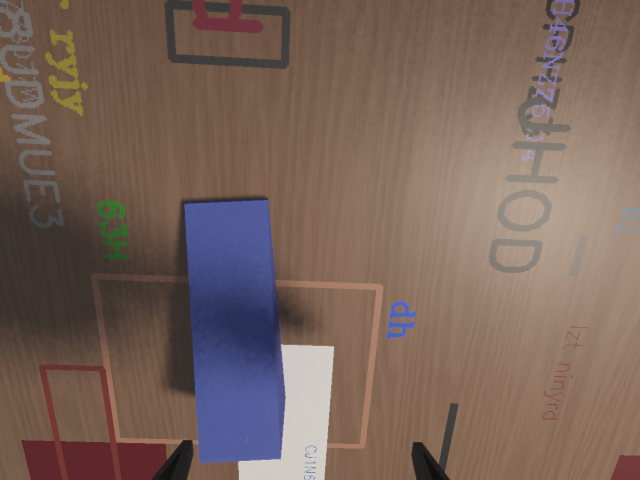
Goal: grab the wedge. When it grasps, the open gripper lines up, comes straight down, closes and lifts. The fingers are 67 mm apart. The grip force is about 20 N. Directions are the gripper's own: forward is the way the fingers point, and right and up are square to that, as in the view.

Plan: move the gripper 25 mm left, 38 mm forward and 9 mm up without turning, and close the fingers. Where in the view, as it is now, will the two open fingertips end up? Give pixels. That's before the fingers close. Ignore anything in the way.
(149, 347) and (327, 350)

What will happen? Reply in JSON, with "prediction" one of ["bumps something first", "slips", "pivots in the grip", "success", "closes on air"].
{"prediction": "success"}
